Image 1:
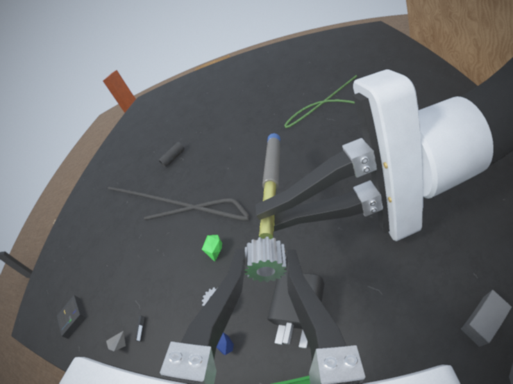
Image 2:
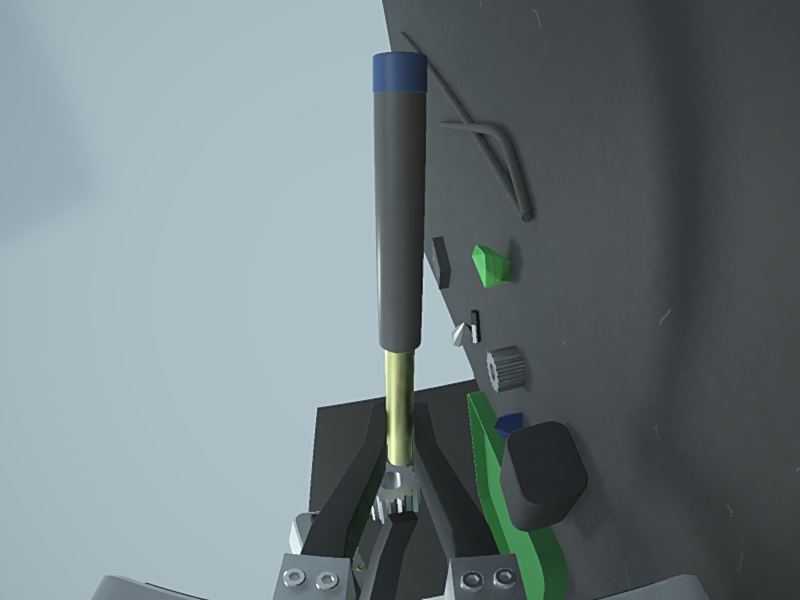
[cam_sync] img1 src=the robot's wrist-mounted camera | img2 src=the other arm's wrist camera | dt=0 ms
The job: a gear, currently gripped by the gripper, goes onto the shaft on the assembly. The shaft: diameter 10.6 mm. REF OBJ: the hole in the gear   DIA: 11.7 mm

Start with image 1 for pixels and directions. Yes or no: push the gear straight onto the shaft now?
No. Tilt the gear's tail end 6° left, pivoting on its leading end. Move the gear 5 mm to the far side. Then guide it straight on.
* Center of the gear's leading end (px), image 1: (264, 249)
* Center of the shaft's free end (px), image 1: (266, 237)
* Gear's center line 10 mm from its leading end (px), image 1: (265, 261)
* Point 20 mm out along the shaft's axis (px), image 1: (264, 259)
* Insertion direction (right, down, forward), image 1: [0.09, -0.63, 0.77]
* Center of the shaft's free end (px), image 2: (399, 456)
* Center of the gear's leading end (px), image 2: (390, 480)
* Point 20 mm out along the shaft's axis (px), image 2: (399, 482)
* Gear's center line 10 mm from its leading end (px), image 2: (391, 493)
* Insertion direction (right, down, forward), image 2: [0.00, -0.89, -0.47]
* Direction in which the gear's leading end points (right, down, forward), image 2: [-0.05, -0.92, -0.38]
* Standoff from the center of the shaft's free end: 15 mm
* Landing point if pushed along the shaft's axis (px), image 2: (390, 460)
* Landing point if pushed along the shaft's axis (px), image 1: (266, 233)

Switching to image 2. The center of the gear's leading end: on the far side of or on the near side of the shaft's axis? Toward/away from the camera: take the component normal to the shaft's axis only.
Near side

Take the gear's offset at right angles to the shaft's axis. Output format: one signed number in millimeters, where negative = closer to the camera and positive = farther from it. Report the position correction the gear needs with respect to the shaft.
2

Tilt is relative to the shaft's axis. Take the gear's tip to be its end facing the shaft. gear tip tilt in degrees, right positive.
-3
